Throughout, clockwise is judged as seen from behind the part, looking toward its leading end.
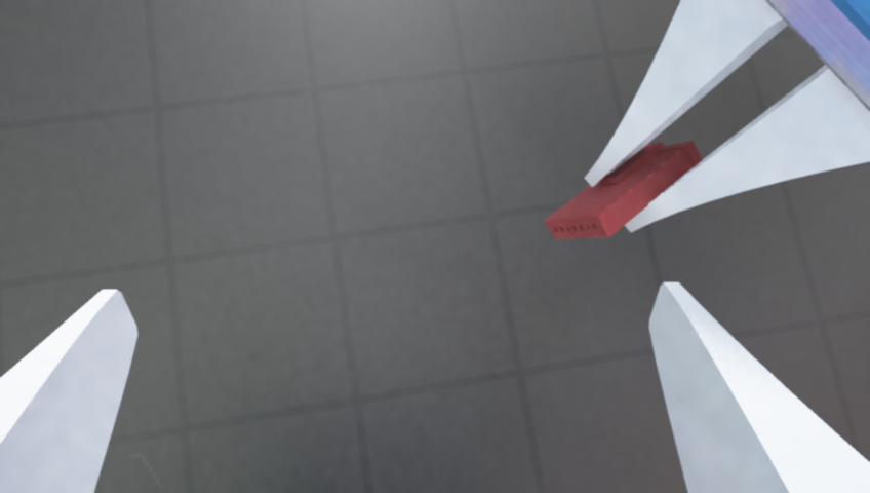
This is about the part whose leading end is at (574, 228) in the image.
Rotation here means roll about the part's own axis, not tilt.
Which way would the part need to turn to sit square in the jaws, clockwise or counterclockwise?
clockwise

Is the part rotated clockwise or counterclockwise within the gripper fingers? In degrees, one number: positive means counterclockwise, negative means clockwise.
20

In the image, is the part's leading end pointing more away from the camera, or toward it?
toward
